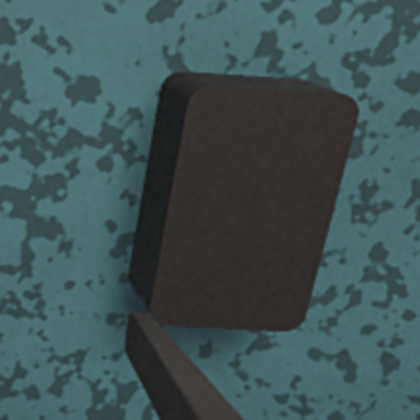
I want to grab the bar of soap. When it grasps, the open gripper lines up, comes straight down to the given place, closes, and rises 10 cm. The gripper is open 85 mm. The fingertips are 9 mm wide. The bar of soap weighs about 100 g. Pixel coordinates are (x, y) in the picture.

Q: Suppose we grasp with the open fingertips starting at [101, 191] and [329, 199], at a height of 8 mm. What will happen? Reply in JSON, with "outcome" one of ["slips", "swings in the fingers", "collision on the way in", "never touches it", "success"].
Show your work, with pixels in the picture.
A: Way in: clear.
The fingers overlap it by 18 mm from their tips.
Width at the pads: 56 mm
Once gripped, the pads press on it head-on.
Weight: about 100 g
Center of mass: [232, 202], 1 mm horizontally from the middle of where it's gripped
The pads can hold that.
Answer: {"outcome": "success"}
